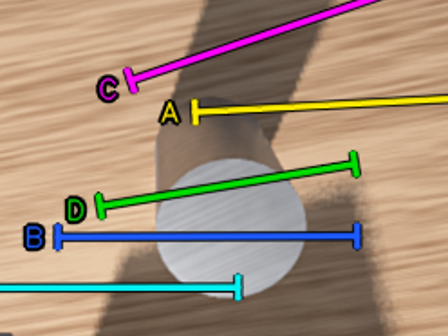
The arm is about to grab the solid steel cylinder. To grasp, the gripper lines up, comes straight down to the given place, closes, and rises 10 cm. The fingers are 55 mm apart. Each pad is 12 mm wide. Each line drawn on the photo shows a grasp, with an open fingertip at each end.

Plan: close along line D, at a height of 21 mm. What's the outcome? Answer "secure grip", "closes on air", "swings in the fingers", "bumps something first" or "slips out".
secure grip
